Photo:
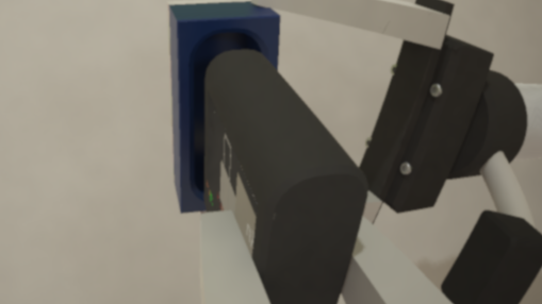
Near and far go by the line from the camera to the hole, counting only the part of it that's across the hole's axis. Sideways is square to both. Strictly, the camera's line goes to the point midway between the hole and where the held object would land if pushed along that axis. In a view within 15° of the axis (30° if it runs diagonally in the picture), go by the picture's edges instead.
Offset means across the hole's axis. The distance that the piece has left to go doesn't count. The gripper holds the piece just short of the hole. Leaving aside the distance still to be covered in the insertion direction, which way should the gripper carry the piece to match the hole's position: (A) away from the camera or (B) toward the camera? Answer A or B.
B
